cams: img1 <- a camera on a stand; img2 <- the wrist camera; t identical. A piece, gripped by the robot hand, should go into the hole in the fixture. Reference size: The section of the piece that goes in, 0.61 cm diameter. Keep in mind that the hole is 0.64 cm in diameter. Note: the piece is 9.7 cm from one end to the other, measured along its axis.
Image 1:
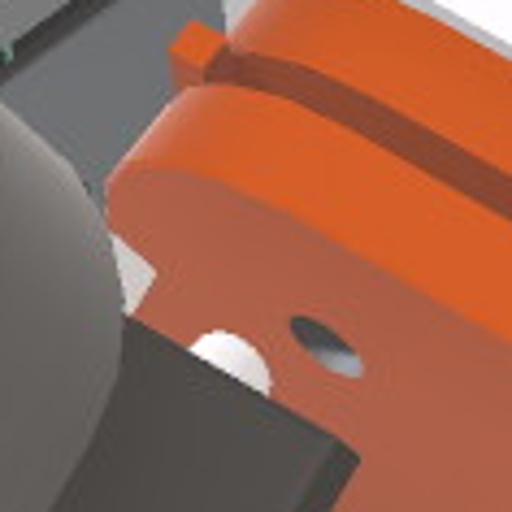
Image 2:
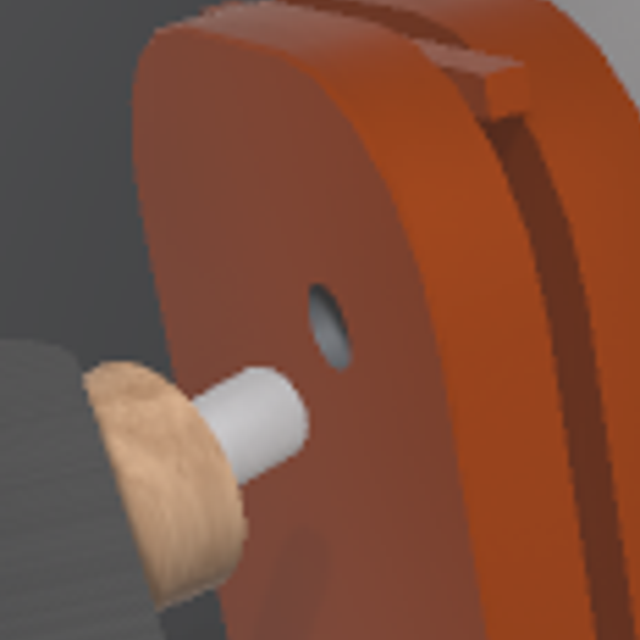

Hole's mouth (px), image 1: [325, 346]
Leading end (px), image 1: [234, 368]
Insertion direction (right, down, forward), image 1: [0.57, -0.73, 0.38]
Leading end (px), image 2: [274, 409]
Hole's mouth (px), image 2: [328, 326]
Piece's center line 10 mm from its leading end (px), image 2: [162, 473]
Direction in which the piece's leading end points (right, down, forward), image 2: [0.76, -0.38, 0.53]
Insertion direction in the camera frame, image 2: [0.93, -0.29, 0.23]
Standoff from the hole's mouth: 9.5 mm
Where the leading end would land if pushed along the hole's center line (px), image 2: [405, 366]
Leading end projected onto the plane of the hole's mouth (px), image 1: [315, 266]
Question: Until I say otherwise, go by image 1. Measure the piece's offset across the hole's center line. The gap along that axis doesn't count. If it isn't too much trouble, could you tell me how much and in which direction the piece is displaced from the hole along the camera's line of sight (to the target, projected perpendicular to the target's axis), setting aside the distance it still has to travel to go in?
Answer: 10.7 mm toward the camera
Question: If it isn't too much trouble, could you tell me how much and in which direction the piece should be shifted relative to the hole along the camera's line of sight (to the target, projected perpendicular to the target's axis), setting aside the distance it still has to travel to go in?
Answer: 10.7 mm away from the camera
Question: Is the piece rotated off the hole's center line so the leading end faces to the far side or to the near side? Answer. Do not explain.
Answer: Far side
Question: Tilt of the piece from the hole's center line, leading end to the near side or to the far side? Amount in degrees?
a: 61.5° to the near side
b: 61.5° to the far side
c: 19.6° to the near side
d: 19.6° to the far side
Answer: d
